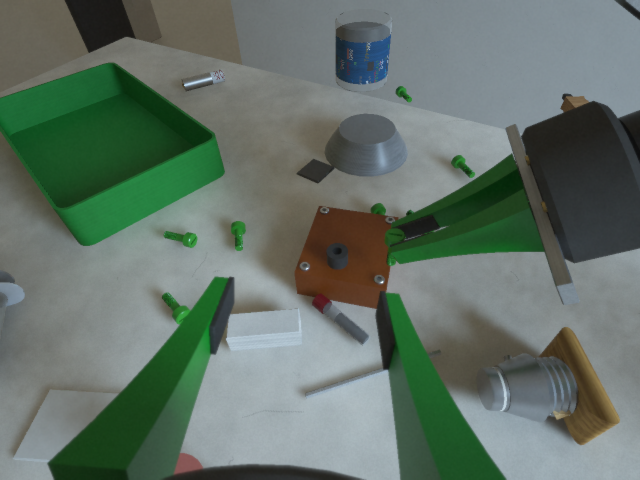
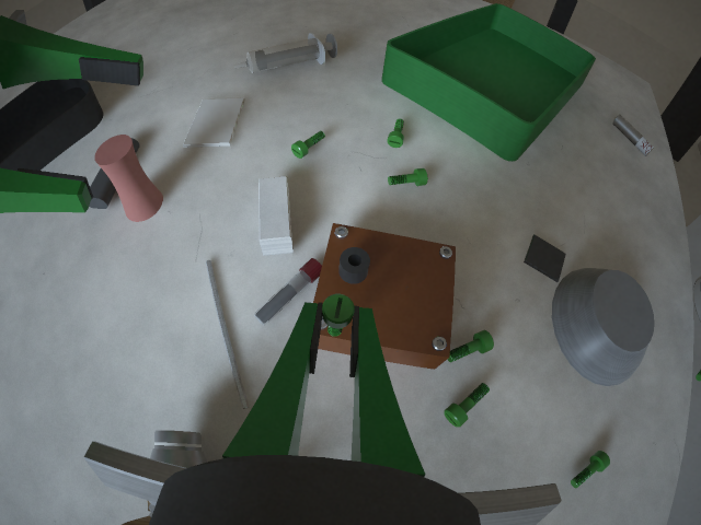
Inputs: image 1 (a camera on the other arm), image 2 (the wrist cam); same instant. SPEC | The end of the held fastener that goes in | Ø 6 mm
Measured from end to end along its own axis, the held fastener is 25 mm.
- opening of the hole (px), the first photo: (337, 250)
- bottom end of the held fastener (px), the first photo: (391, 262)
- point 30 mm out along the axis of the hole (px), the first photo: (337, 217)
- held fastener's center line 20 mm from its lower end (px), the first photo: (394, 240)
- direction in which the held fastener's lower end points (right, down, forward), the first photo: [0.03, 0.69, 0.72]
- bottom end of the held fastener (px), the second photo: (334, 329)
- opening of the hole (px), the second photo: (355, 260)
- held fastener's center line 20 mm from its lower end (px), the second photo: (337, 312)
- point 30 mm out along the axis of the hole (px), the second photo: (360, 221)
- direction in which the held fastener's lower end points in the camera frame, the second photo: [-0.09, 0.48, 0.87]
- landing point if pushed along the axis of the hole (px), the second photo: (334, 330)
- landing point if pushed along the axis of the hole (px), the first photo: (390, 262)
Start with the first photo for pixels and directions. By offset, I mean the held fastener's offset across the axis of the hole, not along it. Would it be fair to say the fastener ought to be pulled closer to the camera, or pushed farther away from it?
pushed
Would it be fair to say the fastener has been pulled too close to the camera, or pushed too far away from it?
pulled
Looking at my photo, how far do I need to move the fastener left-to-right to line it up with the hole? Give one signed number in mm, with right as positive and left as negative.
-33.7 mm
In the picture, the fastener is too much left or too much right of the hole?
Too much right
